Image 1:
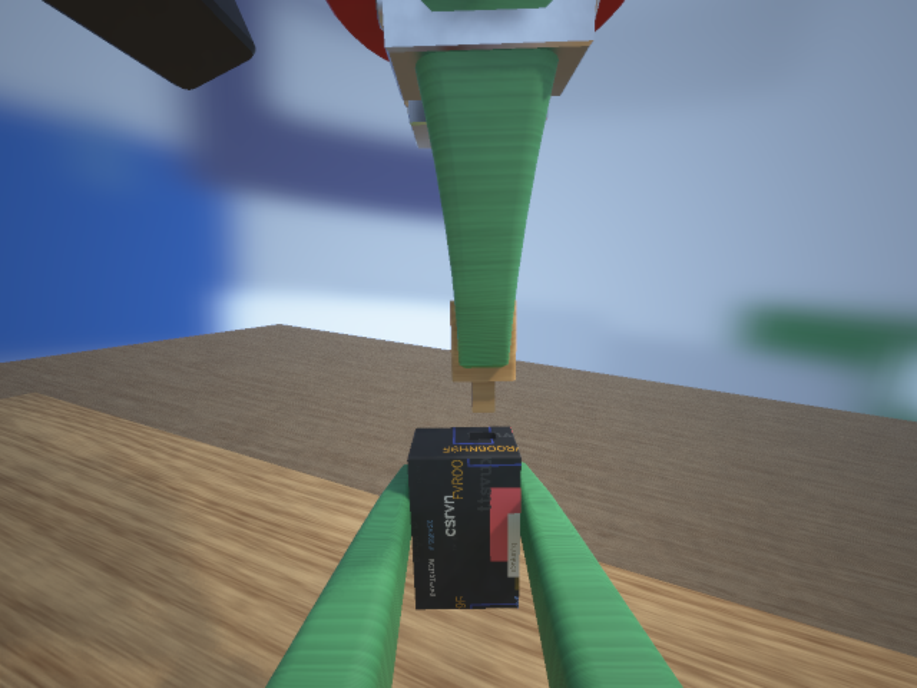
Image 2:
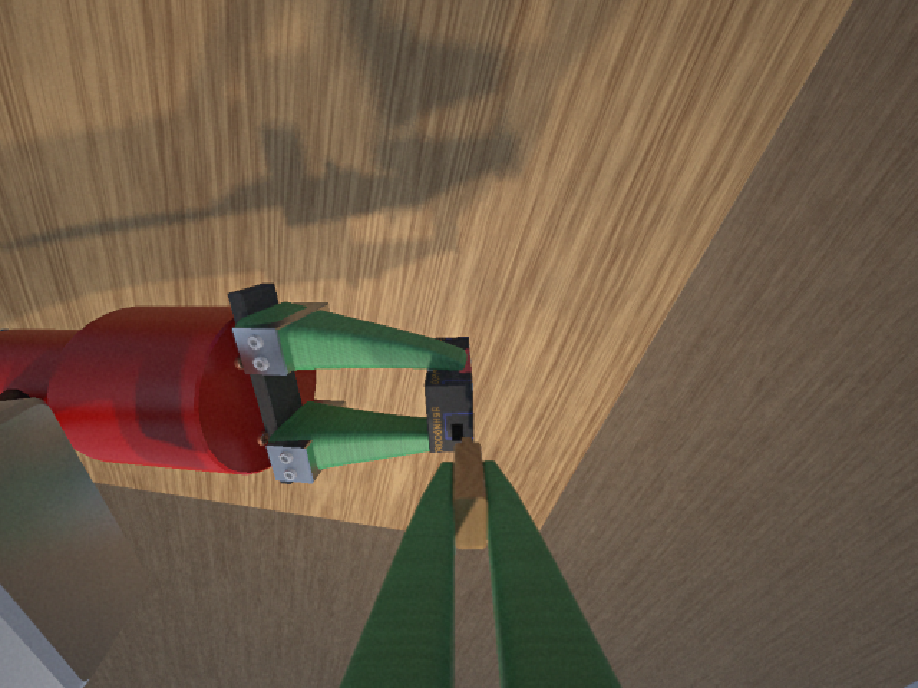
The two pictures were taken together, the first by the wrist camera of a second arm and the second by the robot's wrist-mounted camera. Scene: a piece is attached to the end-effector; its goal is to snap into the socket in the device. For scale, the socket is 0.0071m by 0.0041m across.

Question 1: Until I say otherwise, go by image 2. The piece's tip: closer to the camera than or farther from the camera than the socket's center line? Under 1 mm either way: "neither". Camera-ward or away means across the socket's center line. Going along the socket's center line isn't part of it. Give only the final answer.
neither
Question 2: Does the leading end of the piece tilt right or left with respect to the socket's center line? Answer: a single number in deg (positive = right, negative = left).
0
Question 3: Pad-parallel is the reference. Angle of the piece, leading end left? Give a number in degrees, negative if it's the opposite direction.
0
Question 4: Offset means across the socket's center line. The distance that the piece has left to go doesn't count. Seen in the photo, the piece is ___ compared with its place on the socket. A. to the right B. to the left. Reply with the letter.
A
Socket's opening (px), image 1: (482, 435)
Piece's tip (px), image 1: (483, 410)
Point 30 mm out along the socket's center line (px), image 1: (481, 325)
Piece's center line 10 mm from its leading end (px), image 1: (482, 375)
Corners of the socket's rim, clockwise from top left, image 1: (468, 432), (494, 431), (496, 439), (469, 439)
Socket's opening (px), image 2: (457, 432)
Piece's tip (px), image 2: (467, 444)
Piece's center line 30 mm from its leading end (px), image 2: (470, 524)
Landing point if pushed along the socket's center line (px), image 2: (466, 433)
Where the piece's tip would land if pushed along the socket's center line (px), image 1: (483, 430)
